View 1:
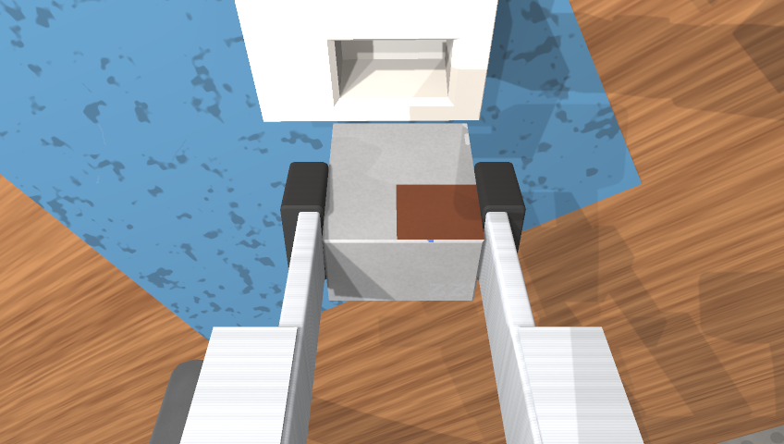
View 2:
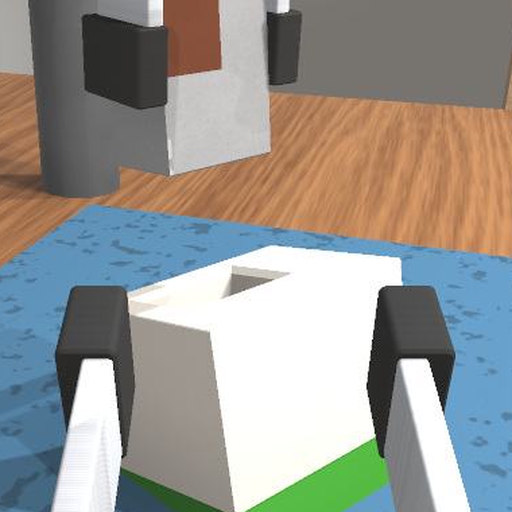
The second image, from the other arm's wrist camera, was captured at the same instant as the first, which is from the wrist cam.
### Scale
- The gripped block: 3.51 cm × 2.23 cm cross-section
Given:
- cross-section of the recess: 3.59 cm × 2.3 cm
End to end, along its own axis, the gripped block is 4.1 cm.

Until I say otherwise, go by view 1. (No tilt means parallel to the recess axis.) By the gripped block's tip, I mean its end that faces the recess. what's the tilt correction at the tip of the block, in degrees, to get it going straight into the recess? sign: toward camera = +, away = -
+7°
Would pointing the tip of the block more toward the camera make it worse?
No
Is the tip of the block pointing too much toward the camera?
No
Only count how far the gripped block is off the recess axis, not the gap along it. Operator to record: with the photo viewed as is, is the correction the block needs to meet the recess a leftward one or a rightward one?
Leftward
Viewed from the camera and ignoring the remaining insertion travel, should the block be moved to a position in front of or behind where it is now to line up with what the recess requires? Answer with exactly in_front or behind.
behind
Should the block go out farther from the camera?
Yes
